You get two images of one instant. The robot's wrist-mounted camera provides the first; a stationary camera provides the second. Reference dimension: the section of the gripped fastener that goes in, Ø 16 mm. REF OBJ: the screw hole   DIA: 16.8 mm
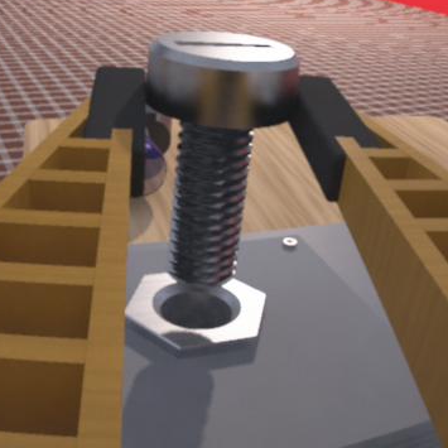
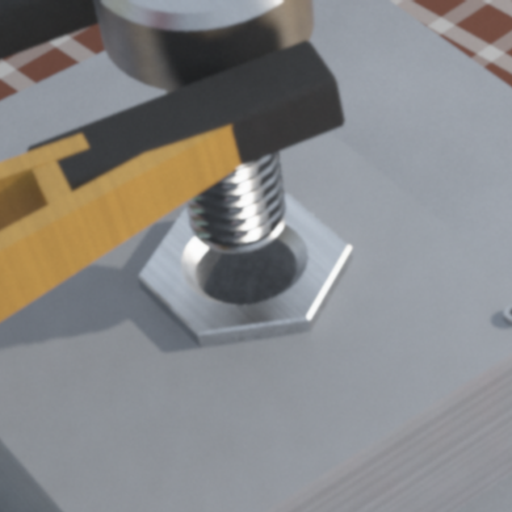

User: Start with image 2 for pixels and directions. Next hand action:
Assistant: It's lined up and straight, so push it straight in.
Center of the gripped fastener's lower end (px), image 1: [200, 271]
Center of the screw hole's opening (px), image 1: [196, 304]
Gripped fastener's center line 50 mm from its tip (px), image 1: [224, 53]
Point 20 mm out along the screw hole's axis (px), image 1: [203, 227]
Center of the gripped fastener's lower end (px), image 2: [238, 220]
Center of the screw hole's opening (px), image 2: [244, 259]
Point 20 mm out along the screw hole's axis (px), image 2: [229, 167]
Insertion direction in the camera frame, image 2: [0.02, 0.68, 0.74]
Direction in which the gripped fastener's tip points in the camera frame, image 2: [0.01, 0.66, 0.75]
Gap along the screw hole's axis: 8.8 mm
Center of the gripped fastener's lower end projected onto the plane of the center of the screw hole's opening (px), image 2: [244, 260]
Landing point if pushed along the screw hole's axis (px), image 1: [197, 304]
